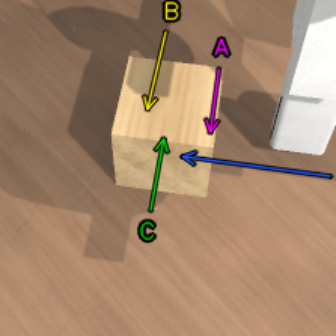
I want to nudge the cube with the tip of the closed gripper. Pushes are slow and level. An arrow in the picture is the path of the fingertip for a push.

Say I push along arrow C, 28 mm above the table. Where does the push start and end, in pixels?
From (150, 210) to (163, 139)

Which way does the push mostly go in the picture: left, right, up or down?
up

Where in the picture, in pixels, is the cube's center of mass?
(168, 128)

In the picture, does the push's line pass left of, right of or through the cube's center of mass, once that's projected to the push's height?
Through it

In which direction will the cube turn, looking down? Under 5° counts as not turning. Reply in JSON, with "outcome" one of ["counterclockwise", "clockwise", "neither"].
{"outcome": "neither"}
